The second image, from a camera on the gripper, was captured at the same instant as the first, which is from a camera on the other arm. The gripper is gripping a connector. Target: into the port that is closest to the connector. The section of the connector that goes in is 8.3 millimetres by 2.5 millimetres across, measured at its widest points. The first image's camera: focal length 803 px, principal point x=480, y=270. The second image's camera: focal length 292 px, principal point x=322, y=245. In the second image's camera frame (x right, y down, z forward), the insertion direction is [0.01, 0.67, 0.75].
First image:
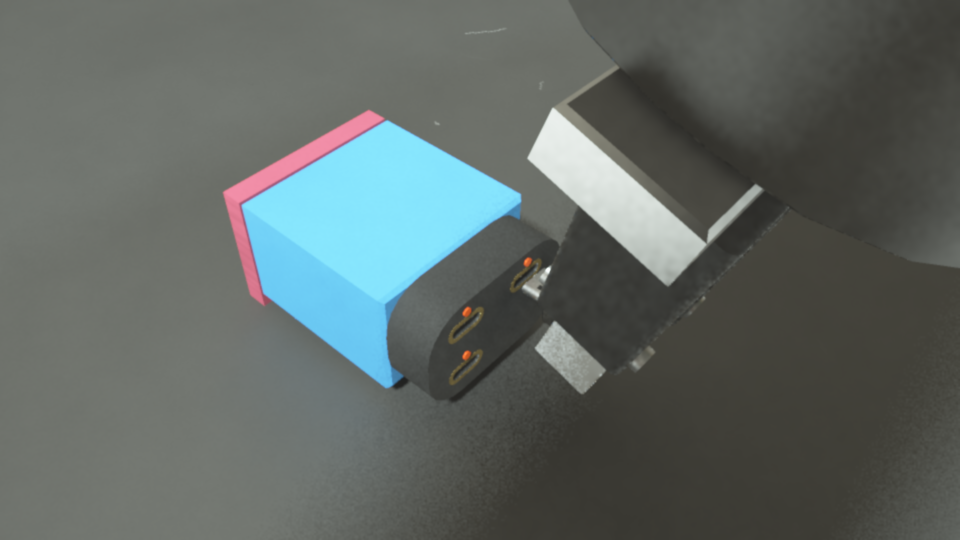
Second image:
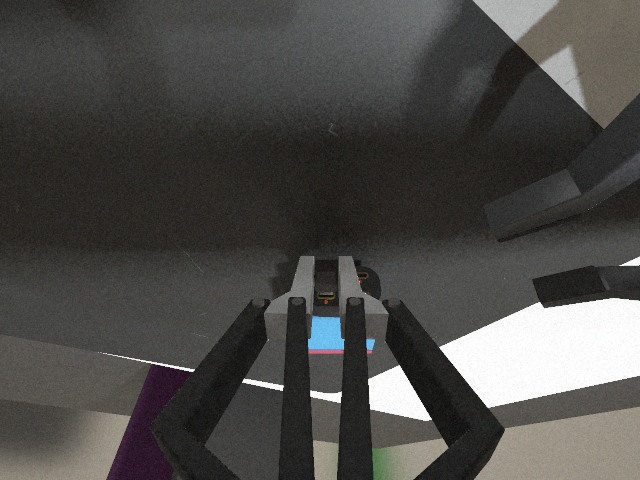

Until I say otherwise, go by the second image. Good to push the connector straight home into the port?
Yes. It's lined up and straight, so push it straight in.
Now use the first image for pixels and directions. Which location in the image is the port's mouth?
x=525, y=275
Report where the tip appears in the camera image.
x=533, y=279
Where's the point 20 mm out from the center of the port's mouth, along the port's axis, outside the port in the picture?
x=600, y=321
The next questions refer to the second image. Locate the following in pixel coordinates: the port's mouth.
x=326, y=295
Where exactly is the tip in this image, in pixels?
x=326, y=293
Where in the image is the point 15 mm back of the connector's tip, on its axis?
x=326, y=277
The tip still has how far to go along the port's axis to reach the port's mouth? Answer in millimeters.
2 mm
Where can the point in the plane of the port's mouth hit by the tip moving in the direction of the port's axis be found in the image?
x=326, y=295
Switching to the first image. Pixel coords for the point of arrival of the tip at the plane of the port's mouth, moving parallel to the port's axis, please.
x=525, y=275
